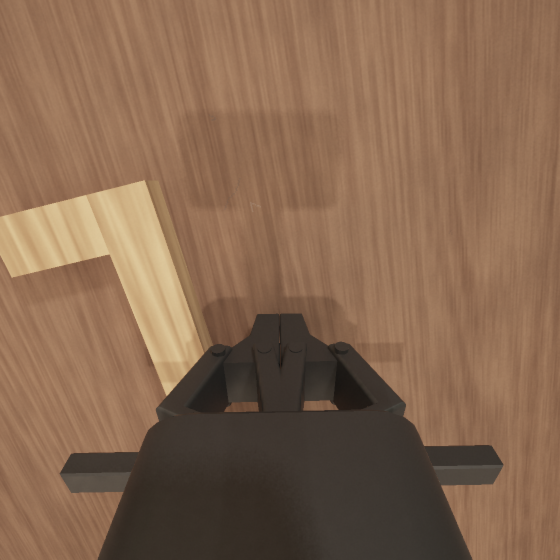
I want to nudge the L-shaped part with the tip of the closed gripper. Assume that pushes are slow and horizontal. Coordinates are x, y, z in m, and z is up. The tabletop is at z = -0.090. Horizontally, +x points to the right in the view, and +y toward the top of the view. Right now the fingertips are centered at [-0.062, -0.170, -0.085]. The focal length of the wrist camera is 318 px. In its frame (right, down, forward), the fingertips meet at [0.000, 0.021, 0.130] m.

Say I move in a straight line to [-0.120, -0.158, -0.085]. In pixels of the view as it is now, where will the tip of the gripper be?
[132, 305]

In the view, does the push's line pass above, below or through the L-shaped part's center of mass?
Below it

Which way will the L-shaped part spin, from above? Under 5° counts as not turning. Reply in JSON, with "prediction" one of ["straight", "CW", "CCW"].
{"prediction": "CW"}

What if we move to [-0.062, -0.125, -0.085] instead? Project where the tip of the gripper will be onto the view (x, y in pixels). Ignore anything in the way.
[279, 220]

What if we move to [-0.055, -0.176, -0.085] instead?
[295, 344]

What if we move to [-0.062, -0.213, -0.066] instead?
[280, 452]

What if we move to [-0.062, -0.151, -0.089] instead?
[279, 284]
